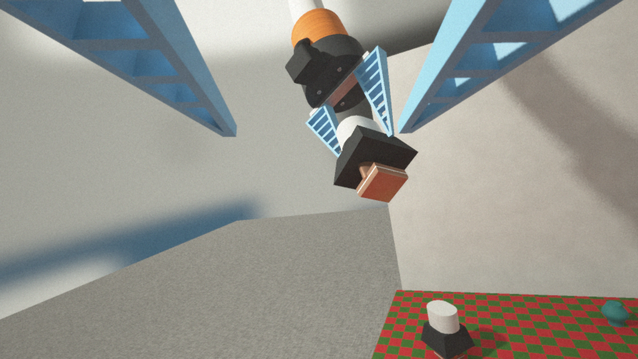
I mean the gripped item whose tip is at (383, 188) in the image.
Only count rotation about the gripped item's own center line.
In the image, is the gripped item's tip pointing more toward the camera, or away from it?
Toward
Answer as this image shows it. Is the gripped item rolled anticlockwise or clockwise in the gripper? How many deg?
Anticlockwise, 15.0°
